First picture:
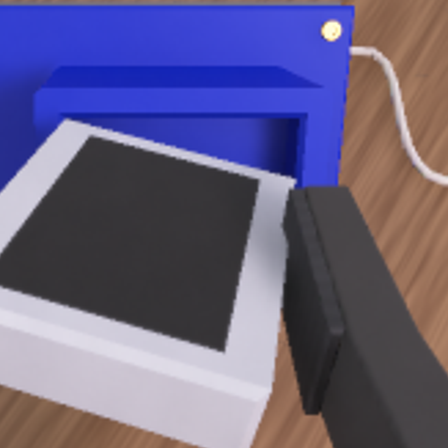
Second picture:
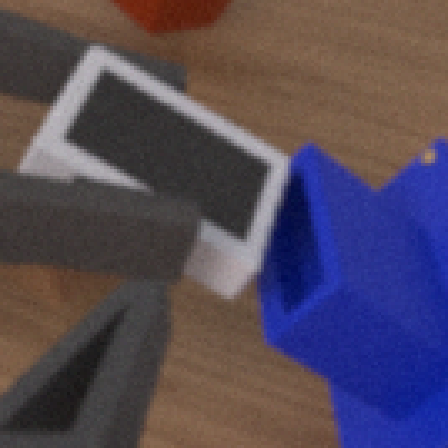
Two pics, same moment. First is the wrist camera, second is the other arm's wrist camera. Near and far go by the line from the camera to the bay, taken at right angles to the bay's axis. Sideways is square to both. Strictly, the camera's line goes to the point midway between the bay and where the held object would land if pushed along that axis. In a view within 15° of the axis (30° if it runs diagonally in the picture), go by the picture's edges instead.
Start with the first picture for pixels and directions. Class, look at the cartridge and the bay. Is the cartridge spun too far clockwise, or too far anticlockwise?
clockwise
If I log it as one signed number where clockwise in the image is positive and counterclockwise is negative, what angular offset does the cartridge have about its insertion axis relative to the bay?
11°
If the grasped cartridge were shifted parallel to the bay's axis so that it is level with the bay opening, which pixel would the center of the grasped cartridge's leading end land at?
(171, 168)
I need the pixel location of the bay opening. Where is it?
(182, 154)
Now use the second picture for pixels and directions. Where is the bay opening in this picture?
(289, 237)
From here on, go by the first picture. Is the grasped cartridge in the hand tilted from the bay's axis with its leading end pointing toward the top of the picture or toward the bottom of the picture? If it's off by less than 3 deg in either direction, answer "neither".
up
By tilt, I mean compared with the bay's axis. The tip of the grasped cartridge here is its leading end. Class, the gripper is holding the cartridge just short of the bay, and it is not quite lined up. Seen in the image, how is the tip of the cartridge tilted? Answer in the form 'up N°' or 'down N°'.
up 12°
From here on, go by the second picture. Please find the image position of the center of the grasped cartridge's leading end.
(265, 228)
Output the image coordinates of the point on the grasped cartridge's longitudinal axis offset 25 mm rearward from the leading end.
(174, 176)
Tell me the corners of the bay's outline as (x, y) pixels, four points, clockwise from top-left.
(261, 199), (298, 166), (322, 281), (281, 316)
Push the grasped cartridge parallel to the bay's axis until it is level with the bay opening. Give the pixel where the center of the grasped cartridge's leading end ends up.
(281, 238)
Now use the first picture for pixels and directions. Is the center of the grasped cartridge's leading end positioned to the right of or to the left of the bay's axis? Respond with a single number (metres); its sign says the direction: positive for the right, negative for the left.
-0.0021
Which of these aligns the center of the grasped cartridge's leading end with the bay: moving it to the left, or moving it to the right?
right
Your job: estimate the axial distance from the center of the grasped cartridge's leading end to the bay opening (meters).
0.0053
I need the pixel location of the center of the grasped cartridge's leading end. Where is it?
(172, 174)
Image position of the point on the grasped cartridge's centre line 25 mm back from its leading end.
(142, 242)
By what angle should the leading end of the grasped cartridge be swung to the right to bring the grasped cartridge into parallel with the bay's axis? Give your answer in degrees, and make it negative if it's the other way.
-14
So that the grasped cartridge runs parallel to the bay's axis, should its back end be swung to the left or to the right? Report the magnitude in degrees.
14 deg right
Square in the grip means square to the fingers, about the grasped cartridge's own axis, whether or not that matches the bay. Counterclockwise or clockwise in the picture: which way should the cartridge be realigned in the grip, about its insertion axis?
counterclockwise
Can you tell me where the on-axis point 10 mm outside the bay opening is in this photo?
(186, 166)
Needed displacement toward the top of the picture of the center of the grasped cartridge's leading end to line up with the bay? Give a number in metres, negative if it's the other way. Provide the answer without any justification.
0.0026
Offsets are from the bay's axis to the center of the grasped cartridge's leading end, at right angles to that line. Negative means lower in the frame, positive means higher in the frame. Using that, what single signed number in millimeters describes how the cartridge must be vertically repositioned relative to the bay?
+2.6 mm
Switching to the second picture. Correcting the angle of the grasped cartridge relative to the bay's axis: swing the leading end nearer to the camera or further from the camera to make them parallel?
further
